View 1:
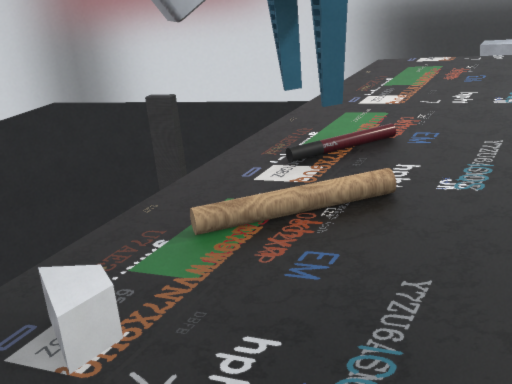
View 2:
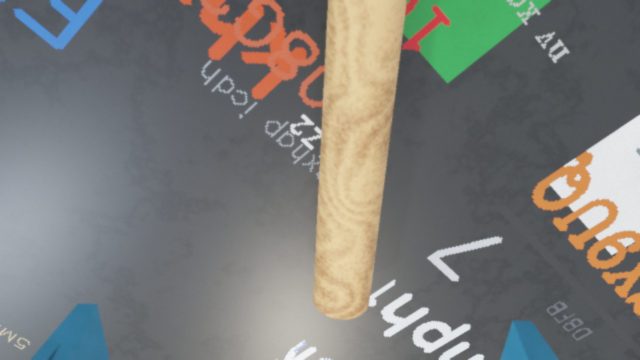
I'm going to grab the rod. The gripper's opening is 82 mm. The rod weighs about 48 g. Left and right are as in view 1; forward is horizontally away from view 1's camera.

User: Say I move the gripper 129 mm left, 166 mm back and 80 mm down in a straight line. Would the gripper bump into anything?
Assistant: No.
